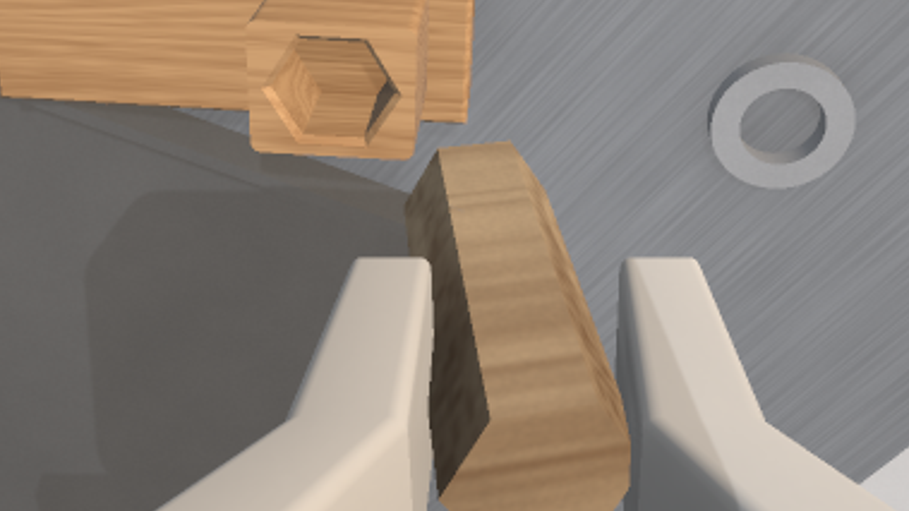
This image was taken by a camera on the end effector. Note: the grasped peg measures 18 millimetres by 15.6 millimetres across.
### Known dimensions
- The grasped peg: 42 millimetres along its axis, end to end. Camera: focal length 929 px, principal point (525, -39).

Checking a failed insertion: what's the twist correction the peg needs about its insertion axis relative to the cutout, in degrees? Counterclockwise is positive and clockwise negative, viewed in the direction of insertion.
-4°
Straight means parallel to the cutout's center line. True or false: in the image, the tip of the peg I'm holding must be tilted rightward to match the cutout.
True
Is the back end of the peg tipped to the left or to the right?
right
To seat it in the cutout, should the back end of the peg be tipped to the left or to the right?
left
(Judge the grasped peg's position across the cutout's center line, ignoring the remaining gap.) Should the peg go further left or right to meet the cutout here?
left
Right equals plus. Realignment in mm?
-22.4 mm
